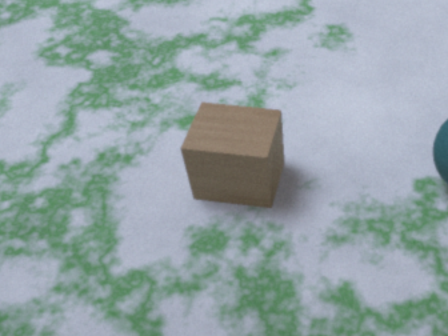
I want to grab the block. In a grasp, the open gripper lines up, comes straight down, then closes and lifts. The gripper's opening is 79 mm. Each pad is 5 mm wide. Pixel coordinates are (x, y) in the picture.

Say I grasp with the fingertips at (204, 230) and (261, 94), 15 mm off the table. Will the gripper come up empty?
No.
